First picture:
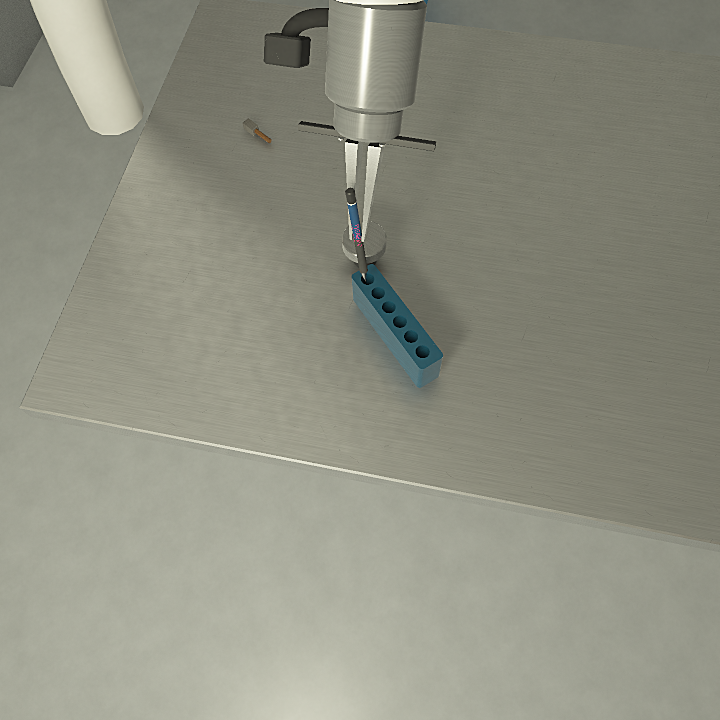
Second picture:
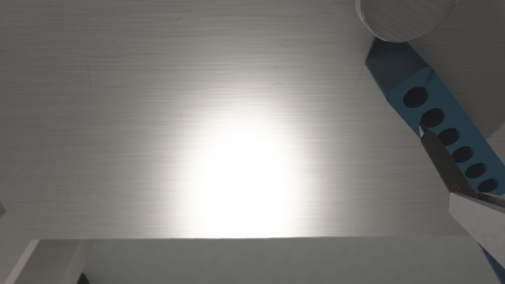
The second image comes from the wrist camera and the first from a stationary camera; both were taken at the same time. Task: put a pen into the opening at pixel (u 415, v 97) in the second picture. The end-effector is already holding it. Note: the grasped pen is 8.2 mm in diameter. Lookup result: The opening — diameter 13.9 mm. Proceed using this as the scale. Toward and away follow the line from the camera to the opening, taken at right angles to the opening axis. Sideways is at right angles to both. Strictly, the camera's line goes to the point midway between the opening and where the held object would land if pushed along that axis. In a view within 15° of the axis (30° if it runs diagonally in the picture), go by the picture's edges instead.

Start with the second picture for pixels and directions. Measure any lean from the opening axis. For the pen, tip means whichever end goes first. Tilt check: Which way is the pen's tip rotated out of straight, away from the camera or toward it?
The tip is rotated 8° away from the camera.
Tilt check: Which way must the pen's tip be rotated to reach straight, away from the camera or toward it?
The tip must be rotated 8° toward the camera.
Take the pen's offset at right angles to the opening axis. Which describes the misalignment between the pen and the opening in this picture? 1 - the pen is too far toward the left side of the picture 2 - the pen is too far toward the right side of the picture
1
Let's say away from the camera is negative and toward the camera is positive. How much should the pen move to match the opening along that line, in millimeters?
+7.0 mm
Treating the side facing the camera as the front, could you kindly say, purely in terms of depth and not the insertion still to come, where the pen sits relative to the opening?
Behind it
